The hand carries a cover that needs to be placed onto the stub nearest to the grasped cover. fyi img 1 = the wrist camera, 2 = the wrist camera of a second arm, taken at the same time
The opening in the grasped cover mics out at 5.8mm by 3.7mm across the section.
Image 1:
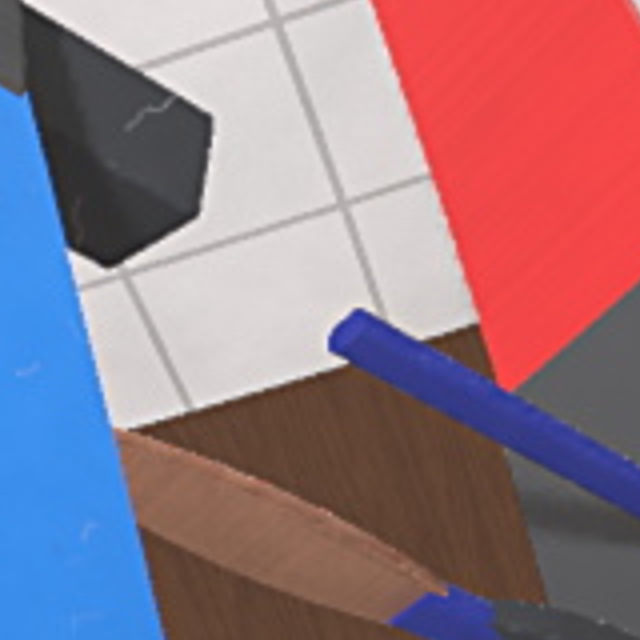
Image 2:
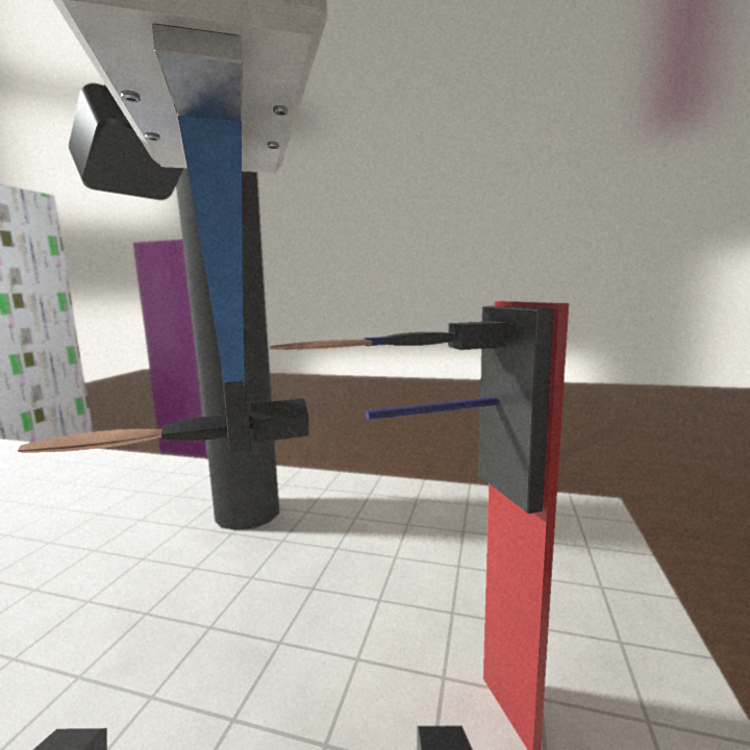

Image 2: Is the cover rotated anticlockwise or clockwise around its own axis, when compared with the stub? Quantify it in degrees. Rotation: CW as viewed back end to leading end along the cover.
20.6° clockwise

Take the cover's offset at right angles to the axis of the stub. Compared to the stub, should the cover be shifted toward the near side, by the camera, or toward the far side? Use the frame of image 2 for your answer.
Toward the near side, 3 mm.

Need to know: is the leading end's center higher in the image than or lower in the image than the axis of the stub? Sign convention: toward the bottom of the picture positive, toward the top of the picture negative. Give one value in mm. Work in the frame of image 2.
-2

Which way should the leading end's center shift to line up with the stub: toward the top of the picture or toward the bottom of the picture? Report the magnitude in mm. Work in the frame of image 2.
2 mm down

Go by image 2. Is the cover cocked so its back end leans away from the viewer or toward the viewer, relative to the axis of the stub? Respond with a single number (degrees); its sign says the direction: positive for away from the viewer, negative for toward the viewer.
0.2

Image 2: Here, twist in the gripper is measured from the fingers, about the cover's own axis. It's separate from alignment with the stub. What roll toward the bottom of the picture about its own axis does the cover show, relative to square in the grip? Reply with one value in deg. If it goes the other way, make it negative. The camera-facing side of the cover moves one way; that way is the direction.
21.4

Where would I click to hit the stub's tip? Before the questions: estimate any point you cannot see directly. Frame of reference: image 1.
(346, 330)

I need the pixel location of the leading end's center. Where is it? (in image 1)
(162, 195)

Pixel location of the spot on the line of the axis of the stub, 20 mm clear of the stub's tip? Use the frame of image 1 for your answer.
(181, 239)

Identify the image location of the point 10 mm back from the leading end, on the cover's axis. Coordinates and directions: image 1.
(67, 141)

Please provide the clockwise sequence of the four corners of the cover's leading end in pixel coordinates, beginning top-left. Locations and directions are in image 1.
(127, 173), (218, 113), (201, 219), (107, 274)

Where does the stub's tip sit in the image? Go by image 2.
(367, 415)

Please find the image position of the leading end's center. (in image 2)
(306, 416)

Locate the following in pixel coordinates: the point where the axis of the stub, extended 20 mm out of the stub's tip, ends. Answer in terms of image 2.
(320, 420)

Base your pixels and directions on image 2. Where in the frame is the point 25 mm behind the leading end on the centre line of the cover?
(243, 423)

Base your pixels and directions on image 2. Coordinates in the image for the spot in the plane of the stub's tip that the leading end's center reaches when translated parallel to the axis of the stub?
(364, 410)

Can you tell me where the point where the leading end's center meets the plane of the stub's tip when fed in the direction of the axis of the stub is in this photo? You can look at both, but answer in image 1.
(374, 315)
